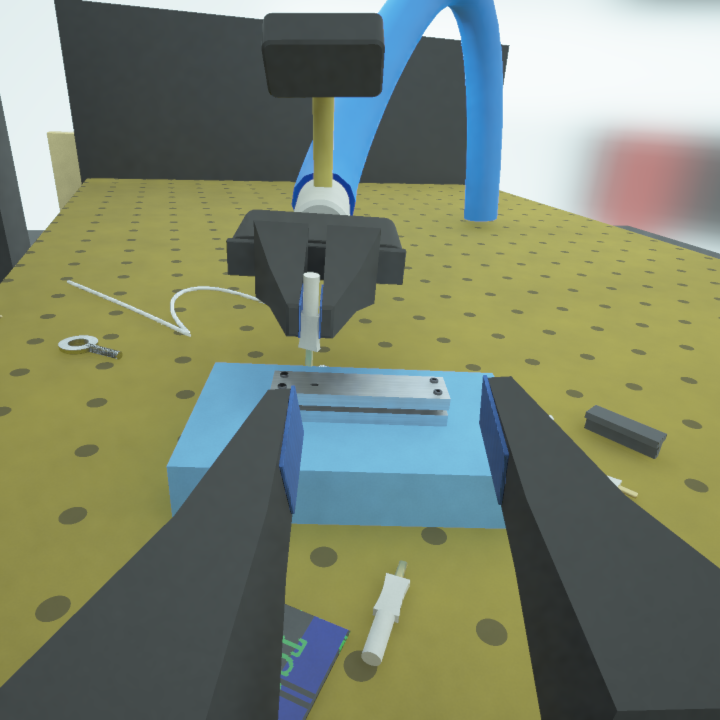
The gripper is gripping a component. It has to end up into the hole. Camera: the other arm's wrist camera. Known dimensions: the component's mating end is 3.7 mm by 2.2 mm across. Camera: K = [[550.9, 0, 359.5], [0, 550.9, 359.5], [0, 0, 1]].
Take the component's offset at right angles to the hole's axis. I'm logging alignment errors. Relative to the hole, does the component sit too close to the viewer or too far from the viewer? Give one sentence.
It sits too close to the viewer.

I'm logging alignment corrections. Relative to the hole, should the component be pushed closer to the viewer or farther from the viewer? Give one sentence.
It should be pushed farther from the viewer.

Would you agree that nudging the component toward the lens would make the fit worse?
Yes

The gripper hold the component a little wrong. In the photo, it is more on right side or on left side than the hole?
Left side

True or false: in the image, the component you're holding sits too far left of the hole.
True

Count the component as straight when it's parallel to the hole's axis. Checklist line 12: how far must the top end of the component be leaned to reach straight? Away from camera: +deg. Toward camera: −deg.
4°
